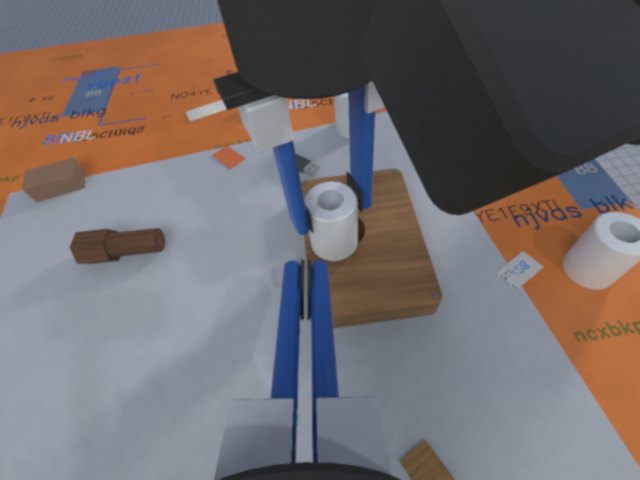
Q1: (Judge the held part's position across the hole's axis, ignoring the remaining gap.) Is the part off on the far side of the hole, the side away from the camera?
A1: No

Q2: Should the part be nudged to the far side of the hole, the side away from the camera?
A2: Yes

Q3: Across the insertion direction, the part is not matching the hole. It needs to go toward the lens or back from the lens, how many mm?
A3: Back from the lens, 13.6 mm.

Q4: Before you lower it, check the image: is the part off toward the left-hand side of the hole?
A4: Yes

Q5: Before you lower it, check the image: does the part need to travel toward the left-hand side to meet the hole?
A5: No

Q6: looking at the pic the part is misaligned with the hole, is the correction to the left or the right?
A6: to the right
